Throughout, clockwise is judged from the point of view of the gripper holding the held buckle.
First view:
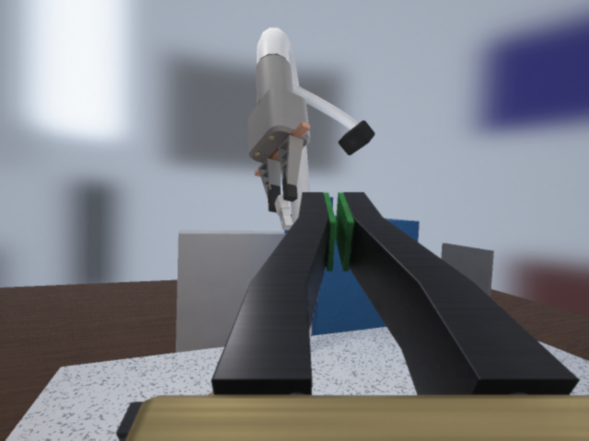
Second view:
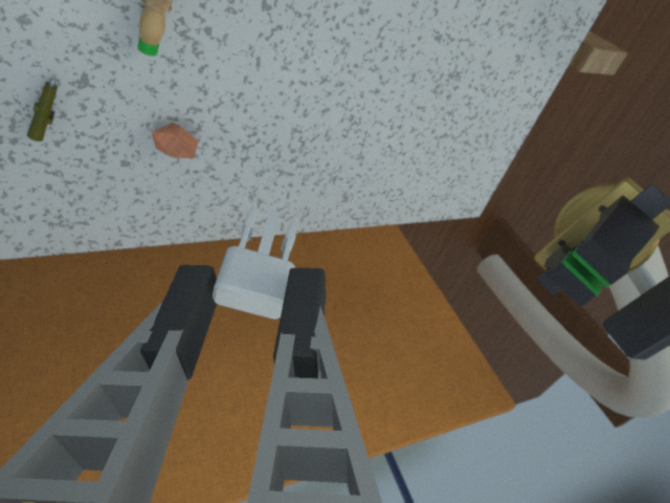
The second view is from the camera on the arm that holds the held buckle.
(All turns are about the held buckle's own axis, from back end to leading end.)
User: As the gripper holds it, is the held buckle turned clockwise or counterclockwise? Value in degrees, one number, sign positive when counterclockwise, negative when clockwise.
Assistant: -19
